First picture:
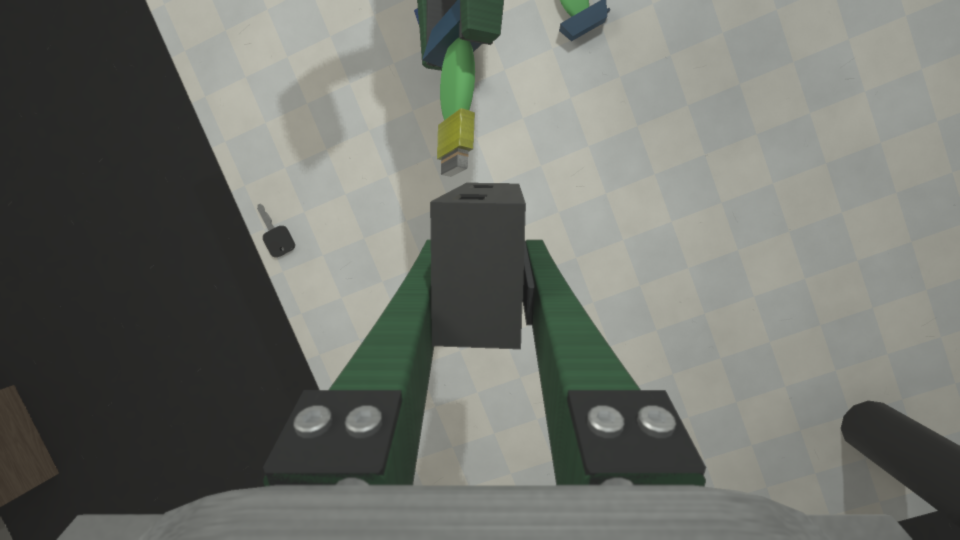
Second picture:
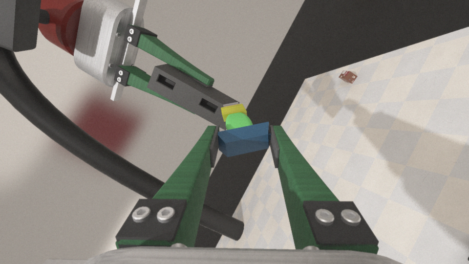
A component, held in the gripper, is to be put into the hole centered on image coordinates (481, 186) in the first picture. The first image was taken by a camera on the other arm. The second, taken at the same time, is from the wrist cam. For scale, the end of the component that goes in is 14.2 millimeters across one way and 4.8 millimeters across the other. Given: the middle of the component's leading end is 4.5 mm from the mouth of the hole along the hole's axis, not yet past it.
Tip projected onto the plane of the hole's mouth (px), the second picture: (231, 104)
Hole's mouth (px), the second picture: (208, 105)

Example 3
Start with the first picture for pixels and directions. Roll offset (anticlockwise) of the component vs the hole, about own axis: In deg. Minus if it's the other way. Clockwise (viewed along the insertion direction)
36
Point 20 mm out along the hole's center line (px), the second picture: (203, 111)

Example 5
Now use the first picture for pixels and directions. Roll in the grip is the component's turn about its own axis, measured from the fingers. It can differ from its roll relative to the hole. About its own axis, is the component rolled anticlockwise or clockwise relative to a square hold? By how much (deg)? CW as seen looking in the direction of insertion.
Anticlockwise, 6°
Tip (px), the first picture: (453, 172)
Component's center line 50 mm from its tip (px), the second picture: (242, 132)
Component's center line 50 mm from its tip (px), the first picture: (458, 56)

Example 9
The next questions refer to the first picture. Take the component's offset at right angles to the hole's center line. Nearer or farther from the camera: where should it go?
nearer

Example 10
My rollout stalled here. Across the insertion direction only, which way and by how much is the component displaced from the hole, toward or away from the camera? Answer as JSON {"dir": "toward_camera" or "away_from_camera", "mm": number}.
{"dir": "away_from_camera", "mm": 19.9}
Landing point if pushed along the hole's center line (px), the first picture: (453, 183)

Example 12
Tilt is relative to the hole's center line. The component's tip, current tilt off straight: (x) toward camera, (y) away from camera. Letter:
x

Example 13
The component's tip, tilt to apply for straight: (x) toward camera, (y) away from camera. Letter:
y
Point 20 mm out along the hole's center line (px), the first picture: (482, 130)
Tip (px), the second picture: (230, 105)

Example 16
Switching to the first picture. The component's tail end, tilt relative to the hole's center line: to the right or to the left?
Right

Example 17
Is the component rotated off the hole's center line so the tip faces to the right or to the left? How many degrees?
Left, 2°

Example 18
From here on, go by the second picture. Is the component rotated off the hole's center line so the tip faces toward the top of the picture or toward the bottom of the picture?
Up

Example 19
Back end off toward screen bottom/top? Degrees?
Toward screen bottom, 9°
